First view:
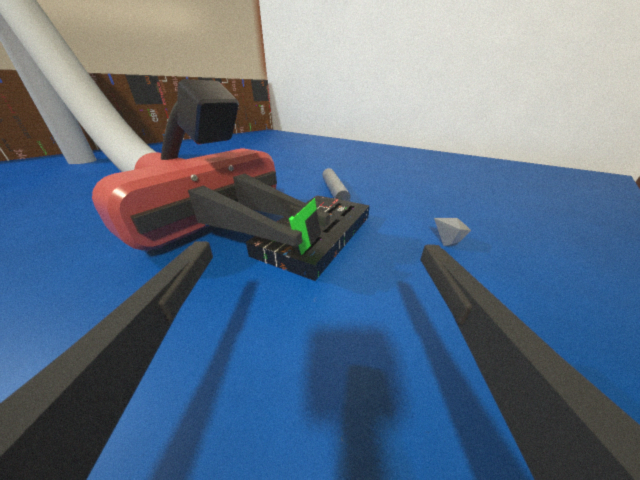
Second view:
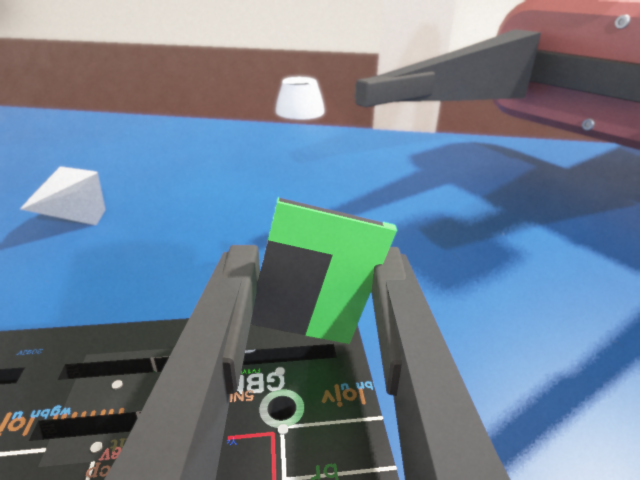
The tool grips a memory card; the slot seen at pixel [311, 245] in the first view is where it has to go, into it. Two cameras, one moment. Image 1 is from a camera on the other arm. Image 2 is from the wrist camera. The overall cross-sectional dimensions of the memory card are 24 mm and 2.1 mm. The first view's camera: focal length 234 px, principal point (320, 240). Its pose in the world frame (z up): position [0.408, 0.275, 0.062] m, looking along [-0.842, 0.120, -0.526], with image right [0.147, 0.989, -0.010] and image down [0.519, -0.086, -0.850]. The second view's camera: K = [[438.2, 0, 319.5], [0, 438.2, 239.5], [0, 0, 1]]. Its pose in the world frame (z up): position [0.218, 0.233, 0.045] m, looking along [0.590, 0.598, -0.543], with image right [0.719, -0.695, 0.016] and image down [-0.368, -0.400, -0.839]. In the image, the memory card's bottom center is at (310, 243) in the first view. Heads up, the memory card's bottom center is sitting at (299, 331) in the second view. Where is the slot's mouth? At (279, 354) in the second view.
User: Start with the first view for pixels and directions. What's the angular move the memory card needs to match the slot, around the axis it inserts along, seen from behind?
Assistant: 7 degrees counterclockwise

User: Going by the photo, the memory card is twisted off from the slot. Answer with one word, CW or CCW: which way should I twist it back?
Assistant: CCW

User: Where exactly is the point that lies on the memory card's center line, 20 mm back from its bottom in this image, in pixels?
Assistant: (305, 222)

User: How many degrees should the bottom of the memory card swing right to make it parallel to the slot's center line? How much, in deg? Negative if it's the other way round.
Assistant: -8

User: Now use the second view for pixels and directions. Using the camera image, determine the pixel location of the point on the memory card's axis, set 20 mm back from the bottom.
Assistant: (322, 262)

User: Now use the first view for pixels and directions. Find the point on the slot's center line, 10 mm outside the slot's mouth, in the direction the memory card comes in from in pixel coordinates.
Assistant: (310, 233)

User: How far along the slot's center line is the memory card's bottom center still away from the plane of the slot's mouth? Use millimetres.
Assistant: 4.5 mm

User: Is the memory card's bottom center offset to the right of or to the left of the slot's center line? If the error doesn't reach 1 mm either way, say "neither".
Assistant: neither

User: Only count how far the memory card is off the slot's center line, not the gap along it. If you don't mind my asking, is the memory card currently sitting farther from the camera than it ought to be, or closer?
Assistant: closer

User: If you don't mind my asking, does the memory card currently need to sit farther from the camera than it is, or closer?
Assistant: farther

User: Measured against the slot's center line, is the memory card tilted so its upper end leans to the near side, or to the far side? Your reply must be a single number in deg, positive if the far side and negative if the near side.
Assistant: -12

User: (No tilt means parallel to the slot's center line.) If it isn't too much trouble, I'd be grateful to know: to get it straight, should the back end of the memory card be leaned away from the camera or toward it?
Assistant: Away

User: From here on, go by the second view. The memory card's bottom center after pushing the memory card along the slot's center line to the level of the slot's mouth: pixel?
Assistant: (299, 345)

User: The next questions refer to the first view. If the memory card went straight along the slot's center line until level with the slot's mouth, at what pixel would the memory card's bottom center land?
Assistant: (310, 249)

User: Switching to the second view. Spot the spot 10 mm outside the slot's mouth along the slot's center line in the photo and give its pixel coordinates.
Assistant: (277, 323)
